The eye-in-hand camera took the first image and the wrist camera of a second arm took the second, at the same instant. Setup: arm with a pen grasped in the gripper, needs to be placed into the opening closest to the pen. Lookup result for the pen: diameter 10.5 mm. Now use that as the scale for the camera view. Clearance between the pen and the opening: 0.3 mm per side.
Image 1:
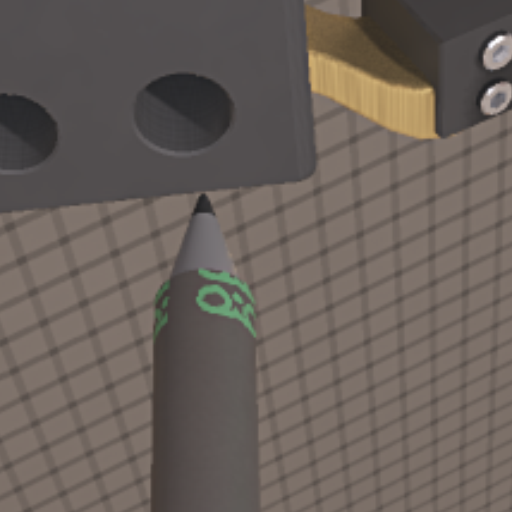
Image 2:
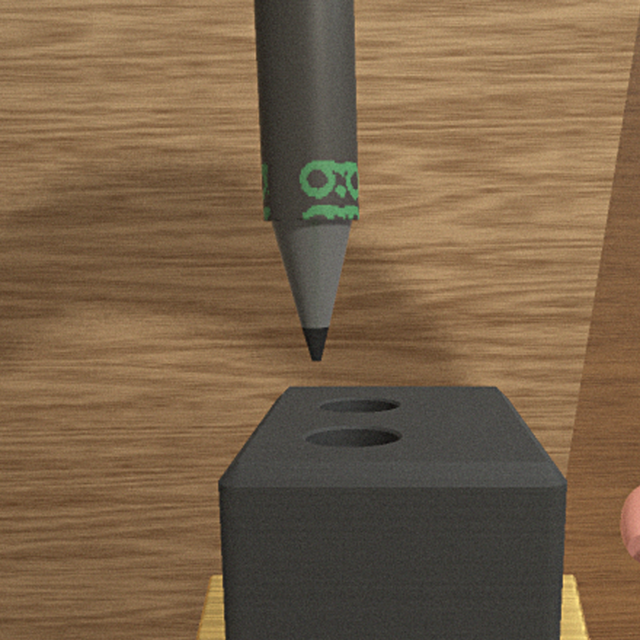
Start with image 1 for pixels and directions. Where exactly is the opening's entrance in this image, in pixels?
(182, 115)

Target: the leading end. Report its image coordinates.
(203, 197)

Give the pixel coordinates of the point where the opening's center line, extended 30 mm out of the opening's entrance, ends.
(184, 316)

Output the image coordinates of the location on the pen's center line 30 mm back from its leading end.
(205, 413)

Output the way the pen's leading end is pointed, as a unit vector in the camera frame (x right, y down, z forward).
[0.00, -0.84, 0.54]

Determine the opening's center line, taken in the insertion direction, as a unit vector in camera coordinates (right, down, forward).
[0.00, -0.83, 0.56]

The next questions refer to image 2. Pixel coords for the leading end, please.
(316, 360)

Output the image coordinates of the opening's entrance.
(352, 435)

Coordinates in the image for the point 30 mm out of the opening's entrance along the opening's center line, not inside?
(349, 171)

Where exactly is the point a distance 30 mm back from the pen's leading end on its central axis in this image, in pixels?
(306, 82)

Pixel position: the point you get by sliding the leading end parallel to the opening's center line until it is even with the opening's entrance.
(318, 438)

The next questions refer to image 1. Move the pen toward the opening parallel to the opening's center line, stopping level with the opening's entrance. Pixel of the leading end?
(202, 141)

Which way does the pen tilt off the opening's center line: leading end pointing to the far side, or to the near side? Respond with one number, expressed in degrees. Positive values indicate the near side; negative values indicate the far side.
1

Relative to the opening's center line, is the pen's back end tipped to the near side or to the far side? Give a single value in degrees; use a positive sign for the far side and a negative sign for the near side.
1

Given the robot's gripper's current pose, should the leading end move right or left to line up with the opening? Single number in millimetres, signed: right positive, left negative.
-2.2

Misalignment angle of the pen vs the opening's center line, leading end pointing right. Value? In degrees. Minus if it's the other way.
0

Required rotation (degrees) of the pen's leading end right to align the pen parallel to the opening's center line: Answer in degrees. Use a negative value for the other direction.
0

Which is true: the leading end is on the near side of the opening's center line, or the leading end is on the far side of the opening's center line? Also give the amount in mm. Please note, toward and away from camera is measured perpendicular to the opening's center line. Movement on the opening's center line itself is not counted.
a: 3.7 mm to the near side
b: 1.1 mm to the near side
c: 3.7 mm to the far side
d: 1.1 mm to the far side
c

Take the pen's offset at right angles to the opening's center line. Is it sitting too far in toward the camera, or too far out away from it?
Too far out away from it

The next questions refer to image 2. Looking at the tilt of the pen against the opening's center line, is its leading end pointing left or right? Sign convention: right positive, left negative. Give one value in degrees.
1
